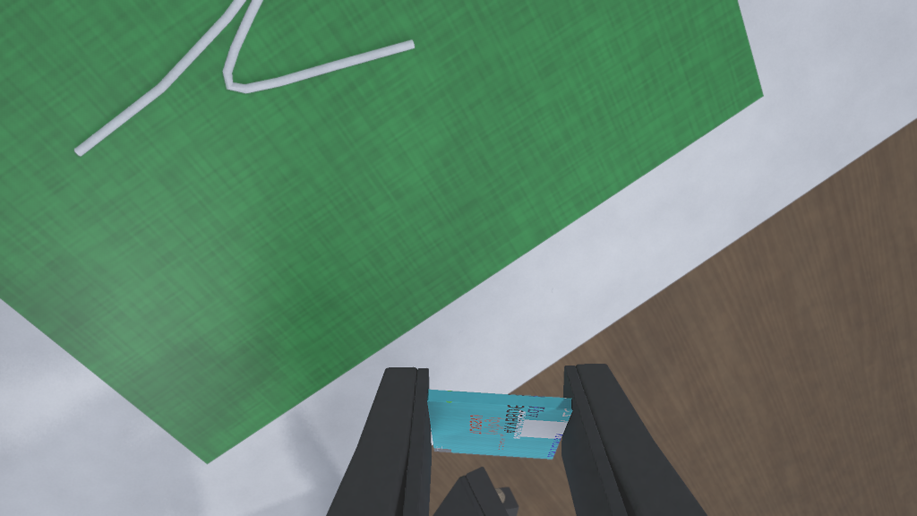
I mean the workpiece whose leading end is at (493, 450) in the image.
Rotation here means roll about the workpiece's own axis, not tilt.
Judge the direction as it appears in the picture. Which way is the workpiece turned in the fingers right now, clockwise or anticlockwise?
Clockwise
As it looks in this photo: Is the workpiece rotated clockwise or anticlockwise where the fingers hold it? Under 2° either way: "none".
Clockwise
